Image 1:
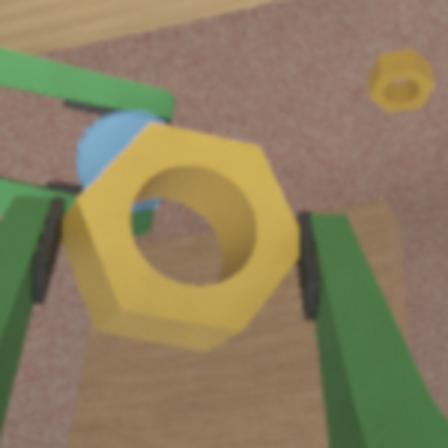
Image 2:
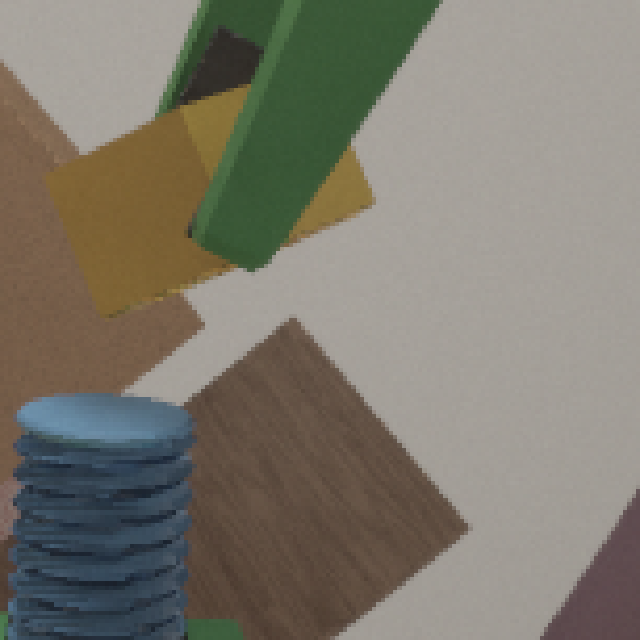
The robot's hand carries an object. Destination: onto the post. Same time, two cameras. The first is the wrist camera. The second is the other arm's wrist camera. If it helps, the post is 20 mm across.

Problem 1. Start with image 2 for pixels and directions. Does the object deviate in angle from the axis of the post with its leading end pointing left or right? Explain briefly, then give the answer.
Leading end at (237, 265)
10 mm back along its center line: (203, 185)
If it were straight, that would be at (241, 178)
The difference has a component of 36.8 px left
At about 8.83 px/mm, that's 36.8 / 8.83 = 4.2 mm
Its rear end leans asin(4.2 / 10) = 25° that way, so its leading end points right
Answer: right
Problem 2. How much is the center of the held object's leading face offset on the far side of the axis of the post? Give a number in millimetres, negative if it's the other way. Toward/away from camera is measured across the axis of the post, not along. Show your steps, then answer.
Leading end at (237, 265), post at (105, 412)
Gap along the axis ≈ 15.5 mm
Pushed straight on, it lands at (232, 397)
Its miss has a component of 19.4 px to the far side
Scale that way ≈ 2.09 px/mm
Offset = 19.4 / 2.09 = 9.3 mm
Answer: 9.3
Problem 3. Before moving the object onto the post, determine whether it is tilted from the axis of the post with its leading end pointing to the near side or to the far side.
near side
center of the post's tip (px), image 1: (129, 161)
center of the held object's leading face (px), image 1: (164, 253)
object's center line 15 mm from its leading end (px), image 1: (190, 228)
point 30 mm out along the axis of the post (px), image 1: (127, 166)
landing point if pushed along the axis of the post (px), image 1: (162, 244)
